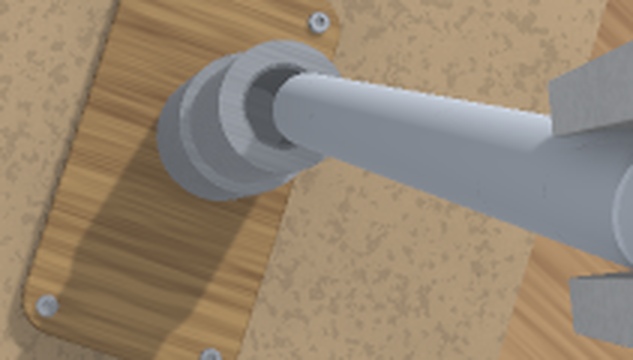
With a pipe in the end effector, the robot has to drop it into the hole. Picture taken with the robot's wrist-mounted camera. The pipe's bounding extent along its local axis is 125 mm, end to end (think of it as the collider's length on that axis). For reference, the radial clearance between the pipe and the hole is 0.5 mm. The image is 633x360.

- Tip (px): (308, 109)
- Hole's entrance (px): (284, 106)
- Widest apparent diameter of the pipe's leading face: 73 px
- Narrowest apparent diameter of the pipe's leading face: 70 px
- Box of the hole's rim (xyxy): [245, 67, 322, 145]
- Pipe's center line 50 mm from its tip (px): (403, 135)
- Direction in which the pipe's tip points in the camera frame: [-0.16, -0.14, 0.98]
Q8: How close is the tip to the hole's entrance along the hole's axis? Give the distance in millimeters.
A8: Hard to tell when looking along the axis: about 0 to 19 mm. A side view would settle it.
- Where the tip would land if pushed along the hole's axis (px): (306, 110)
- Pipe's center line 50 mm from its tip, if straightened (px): (399, 70)
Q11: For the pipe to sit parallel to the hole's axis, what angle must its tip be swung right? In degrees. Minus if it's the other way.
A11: 1
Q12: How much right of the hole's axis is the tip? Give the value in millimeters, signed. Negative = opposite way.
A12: 3.8
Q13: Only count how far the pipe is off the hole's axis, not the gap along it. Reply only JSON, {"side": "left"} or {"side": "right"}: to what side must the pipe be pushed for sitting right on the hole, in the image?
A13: {"side": "left"}
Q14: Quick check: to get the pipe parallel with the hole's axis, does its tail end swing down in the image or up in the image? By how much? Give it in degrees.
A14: Up, 10°
